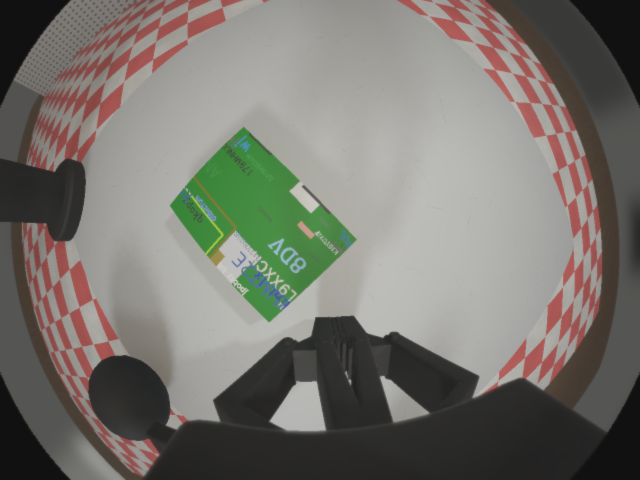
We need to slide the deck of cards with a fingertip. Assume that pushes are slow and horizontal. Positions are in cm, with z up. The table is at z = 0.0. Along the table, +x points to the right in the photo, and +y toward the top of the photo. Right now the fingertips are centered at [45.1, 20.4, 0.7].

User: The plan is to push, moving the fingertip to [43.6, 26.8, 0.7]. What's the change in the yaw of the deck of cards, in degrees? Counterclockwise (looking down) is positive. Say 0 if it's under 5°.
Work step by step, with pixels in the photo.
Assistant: The push goes from [334, 329] to [308, 216].
In the photo, it goes mostly up.
The center of mass is at [255, 221].
The push's line passes right of the center of mass.
Pushing up, right of the center of mass, turns it counterclockwise.
Answer: 24

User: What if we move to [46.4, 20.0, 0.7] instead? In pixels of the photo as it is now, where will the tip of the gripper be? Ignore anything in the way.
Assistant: [356, 335]

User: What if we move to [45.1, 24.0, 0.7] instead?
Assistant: [335, 269]
